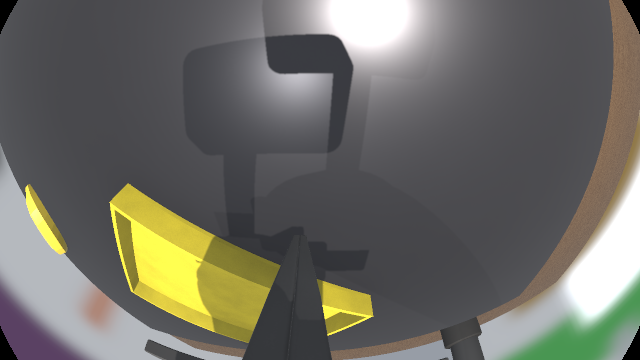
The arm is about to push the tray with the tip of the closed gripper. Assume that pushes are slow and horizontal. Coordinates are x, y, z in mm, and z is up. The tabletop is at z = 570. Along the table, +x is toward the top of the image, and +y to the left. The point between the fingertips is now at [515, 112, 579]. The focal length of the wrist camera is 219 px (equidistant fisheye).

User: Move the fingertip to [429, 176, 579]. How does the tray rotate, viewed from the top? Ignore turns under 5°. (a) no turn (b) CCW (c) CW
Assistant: a

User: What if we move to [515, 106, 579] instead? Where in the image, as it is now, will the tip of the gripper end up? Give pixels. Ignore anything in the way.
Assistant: [312, 240]

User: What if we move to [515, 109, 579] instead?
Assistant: [307, 239]
